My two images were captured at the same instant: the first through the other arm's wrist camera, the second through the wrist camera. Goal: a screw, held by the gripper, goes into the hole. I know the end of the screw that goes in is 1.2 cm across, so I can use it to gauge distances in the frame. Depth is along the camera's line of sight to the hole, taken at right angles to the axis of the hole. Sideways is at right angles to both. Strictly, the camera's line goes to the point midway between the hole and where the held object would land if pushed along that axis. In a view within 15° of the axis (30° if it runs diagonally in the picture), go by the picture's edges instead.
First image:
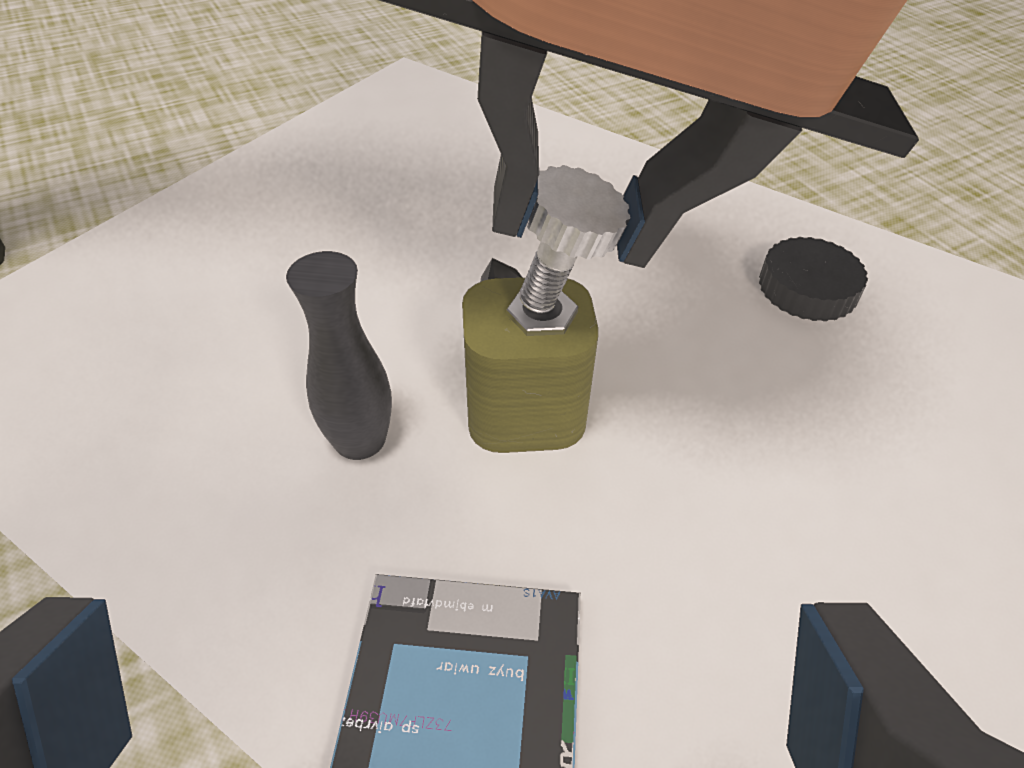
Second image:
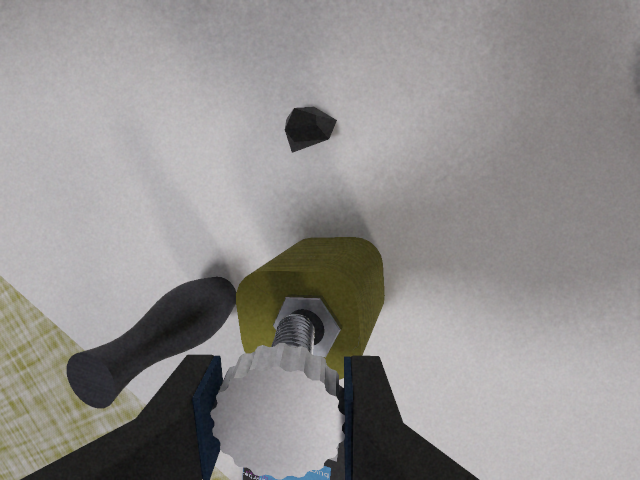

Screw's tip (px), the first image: (536, 299)
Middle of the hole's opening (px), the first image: (542, 307)
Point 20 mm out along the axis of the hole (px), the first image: (545, 256)
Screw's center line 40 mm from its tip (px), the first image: (581, 199)
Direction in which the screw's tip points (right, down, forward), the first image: [-0.29, 0.61, 0.74]
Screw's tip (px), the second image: (296, 330)
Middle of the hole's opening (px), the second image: (305, 327)
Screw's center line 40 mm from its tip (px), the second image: (277, 425)
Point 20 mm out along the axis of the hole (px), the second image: (279, 360)
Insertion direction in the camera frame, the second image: [0.31, -0.23, 0.92]
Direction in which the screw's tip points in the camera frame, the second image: [0.04, -0.28, 0.96]
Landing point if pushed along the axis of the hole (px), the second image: (299, 326)
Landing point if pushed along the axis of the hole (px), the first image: (536, 306)
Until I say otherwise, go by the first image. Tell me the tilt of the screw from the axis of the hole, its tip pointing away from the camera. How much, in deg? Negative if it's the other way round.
2
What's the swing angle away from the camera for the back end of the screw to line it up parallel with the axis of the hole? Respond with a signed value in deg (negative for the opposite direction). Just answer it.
2
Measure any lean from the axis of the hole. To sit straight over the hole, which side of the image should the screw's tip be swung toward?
Right
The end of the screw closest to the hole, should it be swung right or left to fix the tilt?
It should be swung right.
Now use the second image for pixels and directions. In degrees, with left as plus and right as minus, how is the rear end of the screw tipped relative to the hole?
-14°
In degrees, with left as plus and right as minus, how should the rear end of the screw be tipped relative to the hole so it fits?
+14°
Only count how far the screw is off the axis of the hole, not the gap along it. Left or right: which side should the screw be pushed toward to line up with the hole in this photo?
right
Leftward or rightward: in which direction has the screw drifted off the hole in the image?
Leftward
